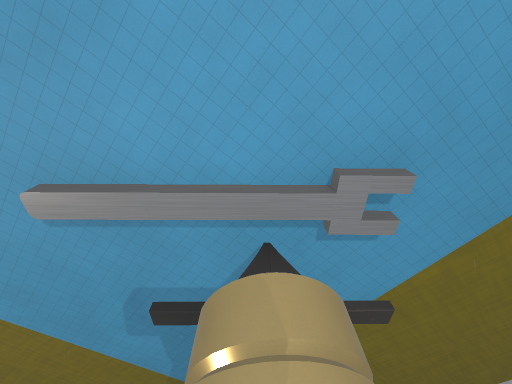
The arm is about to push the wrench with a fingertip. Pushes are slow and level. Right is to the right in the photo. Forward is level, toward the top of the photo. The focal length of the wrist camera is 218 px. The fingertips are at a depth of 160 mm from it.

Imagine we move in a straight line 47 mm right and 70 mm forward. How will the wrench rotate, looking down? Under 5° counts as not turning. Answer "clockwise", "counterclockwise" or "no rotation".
counterclockwise

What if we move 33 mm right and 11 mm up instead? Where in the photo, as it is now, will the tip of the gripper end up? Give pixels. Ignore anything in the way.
(314, 256)

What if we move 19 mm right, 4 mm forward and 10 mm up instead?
(294, 251)

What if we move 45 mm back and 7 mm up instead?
(265, 294)
